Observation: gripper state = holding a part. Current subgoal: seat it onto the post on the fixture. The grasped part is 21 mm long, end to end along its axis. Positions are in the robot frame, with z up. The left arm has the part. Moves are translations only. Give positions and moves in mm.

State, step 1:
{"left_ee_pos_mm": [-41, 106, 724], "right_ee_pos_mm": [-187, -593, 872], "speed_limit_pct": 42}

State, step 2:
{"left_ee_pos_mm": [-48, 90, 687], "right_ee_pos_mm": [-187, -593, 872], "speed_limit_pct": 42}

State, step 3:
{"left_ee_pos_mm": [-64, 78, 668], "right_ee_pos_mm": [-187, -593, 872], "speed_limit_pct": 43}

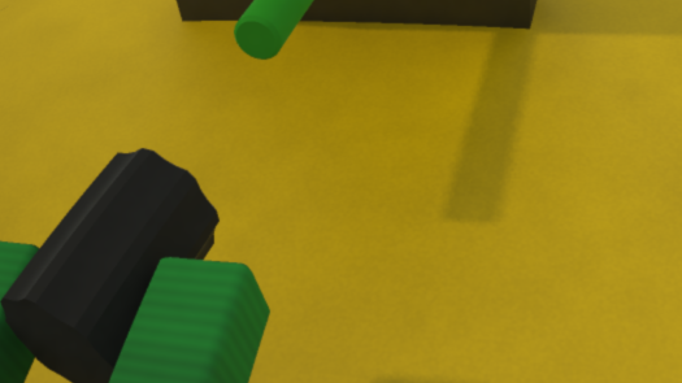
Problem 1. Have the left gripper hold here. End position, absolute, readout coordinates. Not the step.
[-64, 78, 668]
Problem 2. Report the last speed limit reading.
43%
